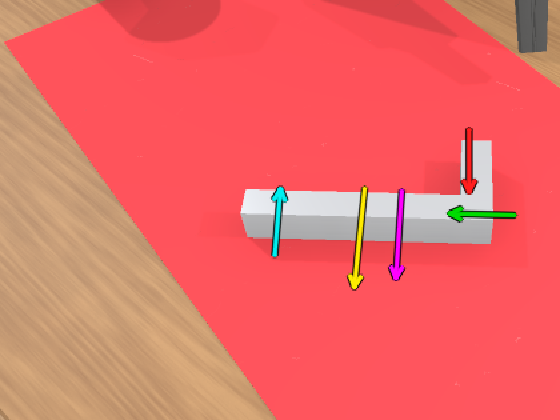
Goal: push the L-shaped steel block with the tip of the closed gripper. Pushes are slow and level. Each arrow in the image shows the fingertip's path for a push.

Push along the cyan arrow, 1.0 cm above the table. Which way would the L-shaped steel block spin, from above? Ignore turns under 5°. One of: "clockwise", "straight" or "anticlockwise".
clockwise
